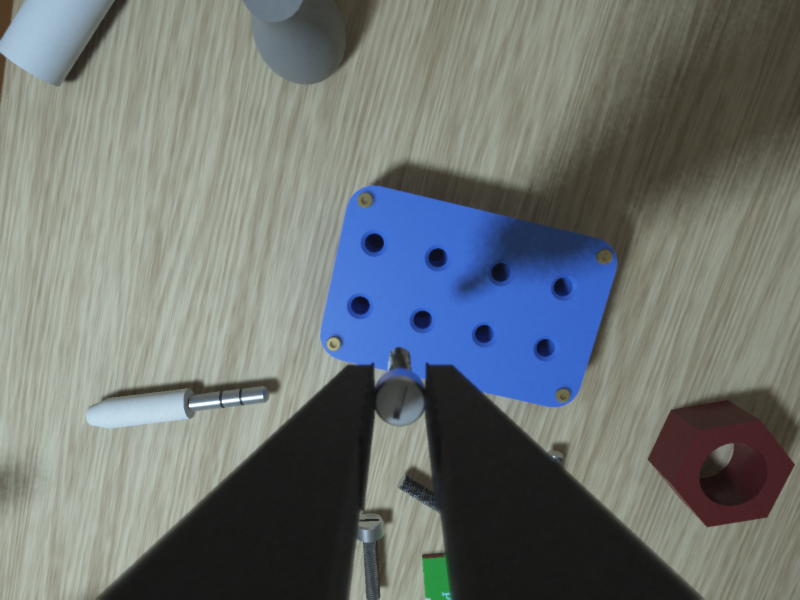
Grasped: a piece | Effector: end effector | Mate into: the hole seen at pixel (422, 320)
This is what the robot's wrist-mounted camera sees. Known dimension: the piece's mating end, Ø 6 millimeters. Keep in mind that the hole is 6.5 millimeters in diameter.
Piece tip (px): (399, 356)
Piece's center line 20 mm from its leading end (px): (399, 380)
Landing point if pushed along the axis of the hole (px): (399, 326)
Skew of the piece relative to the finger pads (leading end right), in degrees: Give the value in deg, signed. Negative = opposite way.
0
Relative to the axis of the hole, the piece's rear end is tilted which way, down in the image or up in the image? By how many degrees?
0 degrees
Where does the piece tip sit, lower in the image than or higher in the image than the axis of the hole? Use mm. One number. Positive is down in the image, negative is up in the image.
2
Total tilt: 0 degrees
